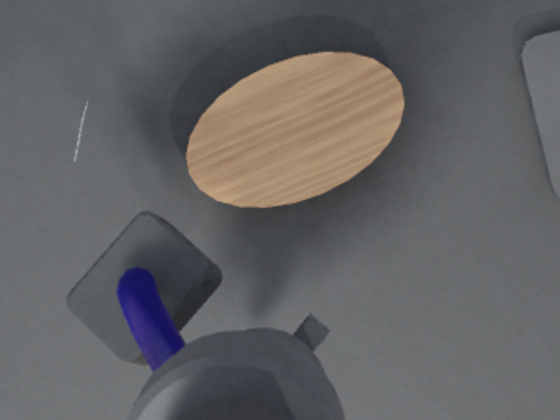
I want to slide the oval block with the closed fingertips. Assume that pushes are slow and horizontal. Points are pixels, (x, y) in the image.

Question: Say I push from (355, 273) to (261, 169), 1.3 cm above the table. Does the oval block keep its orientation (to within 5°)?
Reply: No
